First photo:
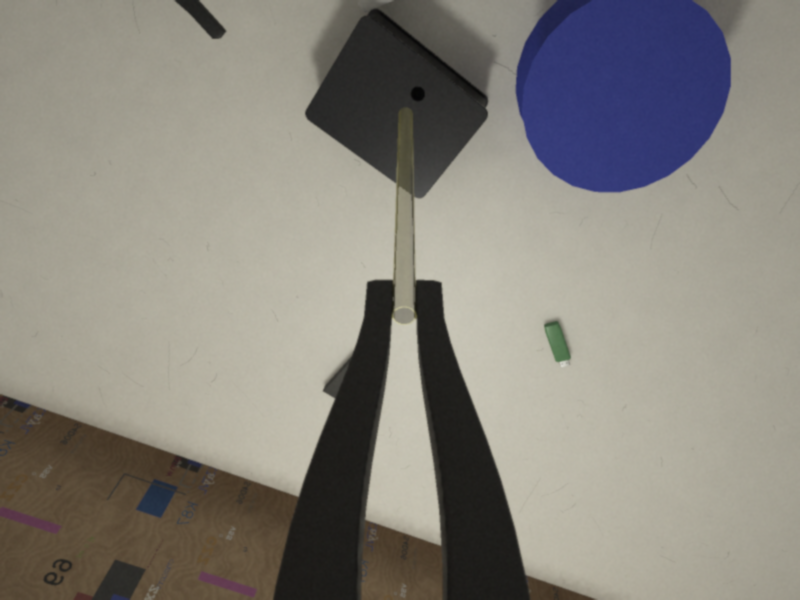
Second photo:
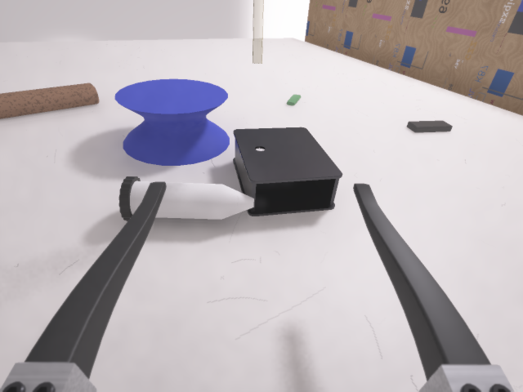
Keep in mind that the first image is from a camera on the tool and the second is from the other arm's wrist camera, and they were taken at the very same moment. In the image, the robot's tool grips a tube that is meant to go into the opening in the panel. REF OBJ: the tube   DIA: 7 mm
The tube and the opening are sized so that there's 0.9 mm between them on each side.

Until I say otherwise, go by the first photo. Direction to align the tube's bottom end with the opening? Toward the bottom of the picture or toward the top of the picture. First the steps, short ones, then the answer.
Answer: Tip at [405, 114], opening at [417, 93]
Gap along the axis ≈ 68.7 mm
Pushed straight in, it lands at [420, 81]
Its miss has a component of 12.8 px toward the top of the picture
Scale that way ≈ 1.75 px/mm
Offset = 12.8 / 1.75 = 7.3 mm
Answer: Down
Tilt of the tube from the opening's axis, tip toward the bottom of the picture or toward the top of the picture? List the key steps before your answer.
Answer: Tip at [405, 114]
50 mm back along its center line: [405, 159]
If it were straight, that would be at [390, 148]
The difference has a component of 10.6 px toward the bottom of the picture
At about 2.32 px/mm, that's 10.6 / 2.32 = 4.6 mm
Its rear end leans asin(4.6 / 50) = 5° that way, so its tip points toward the top of the picture
Answer: Up
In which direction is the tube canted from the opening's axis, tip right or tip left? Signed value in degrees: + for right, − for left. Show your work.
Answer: Tip at [405, 114]
50 mm back along its center line: [405, 159]
If it were straight, that would be at [390, 148]
The difference has a component of 14.5 px right
At about 2.35 px/mm, that's 14.5 / 2.35 = 6.2 mm
Its rear end leans asin(6.2 / 50) = 7° that way, so its tip points left
Answer: -7
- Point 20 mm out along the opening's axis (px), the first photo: [414, 102]
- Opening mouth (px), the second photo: [260, 148]
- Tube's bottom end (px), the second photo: [257, 63]
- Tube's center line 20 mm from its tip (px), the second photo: [258, 31]
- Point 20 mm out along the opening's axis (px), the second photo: [261, 126]
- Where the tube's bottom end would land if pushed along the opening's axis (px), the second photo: [252, 150]
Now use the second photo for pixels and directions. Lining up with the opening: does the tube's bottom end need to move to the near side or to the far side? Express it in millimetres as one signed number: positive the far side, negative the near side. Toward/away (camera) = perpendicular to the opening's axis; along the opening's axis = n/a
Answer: 4.5
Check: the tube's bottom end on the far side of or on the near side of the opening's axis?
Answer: Near side
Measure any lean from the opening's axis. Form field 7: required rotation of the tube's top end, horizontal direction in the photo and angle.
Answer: Right, 2°
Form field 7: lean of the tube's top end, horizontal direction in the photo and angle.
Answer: Left, 2°
